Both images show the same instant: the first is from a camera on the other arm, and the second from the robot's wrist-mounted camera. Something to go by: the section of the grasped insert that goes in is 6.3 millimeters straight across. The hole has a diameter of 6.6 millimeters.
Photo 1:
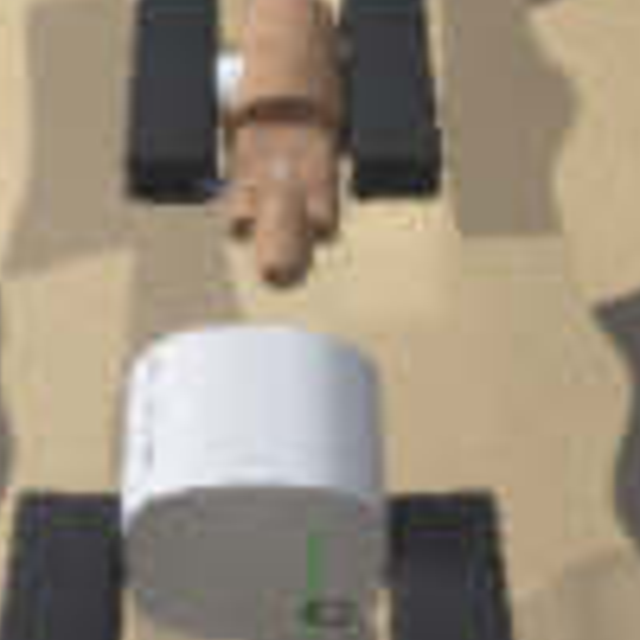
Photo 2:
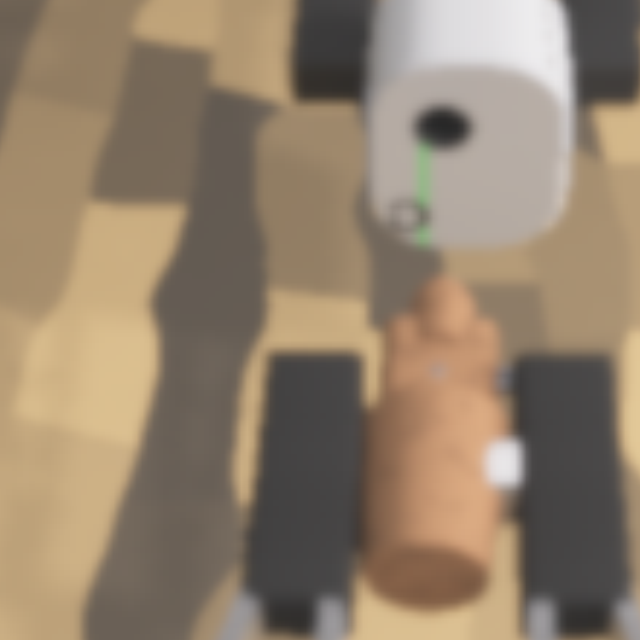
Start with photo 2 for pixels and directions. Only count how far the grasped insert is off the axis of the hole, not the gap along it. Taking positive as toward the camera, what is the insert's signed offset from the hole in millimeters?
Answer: -7 mm

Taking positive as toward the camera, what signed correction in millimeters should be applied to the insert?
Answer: +7 mm

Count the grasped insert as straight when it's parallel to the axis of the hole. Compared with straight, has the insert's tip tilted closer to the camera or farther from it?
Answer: Farther from the camera.

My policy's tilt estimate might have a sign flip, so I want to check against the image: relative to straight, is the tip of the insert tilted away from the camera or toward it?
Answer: The tip is tilted away from the camera.
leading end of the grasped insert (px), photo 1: [282, 277]
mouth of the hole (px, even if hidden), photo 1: [287, 386]
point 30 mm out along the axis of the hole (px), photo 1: [283, 139]
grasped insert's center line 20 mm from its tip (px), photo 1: [286, 125]
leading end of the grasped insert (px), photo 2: [442, 292]
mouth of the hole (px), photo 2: [442, 128]
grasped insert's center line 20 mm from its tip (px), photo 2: [434, 444]
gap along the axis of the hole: 0.018 m
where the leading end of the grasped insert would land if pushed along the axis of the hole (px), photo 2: [443, 174]
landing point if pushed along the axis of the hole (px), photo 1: [284, 427]
